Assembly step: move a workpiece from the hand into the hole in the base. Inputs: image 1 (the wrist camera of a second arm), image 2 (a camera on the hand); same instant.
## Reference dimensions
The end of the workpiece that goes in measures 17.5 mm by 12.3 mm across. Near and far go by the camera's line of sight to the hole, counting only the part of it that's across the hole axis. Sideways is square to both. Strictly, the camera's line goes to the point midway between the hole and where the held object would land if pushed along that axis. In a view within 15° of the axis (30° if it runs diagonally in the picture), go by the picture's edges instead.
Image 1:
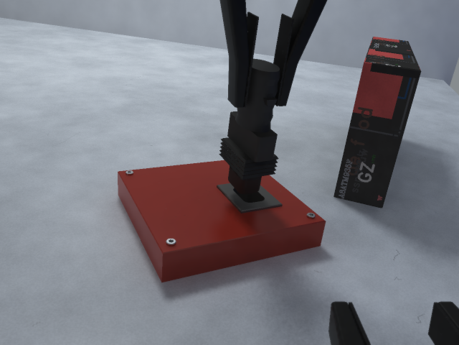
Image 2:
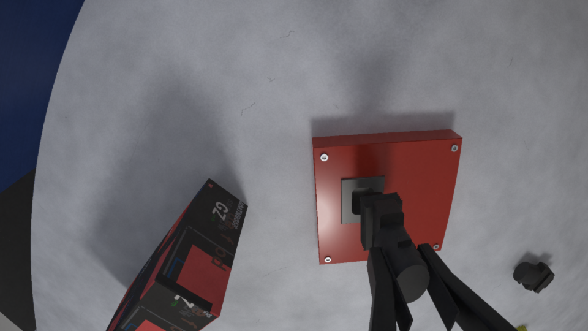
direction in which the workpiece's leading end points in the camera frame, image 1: [-0.12, 0.86, 0.50]

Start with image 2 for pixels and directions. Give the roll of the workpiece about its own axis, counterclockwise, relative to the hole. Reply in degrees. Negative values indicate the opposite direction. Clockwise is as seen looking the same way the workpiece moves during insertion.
+1
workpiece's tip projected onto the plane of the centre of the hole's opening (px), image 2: (370, 200)

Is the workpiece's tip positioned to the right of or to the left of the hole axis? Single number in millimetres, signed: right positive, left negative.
+4.3

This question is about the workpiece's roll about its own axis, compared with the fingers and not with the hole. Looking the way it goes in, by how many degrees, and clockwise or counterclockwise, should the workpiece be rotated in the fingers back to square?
It should be rotated 6° clockwise back to square.
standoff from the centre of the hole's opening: 6.2 mm
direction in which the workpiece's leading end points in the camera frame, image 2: [0.00, -0.33, 0.95]
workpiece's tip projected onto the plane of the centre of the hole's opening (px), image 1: (242, 195)
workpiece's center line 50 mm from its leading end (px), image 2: (400, 262)
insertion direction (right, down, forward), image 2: [0.01, -0.41, 0.91]

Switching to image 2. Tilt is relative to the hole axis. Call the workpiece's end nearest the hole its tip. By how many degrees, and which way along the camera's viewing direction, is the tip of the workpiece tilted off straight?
5° away from the camera
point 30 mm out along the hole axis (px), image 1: (255, 141)
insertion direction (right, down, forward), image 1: [-0.09, 0.90, 0.42]
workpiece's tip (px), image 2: (372, 206)
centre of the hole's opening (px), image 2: (362, 201)
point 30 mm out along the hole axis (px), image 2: (373, 234)

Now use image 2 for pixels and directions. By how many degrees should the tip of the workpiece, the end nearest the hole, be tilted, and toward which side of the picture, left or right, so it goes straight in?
3° to the right

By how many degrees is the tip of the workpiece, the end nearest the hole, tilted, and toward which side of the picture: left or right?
3° to the left
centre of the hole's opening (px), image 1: (248, 194)
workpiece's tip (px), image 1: (243, 185)
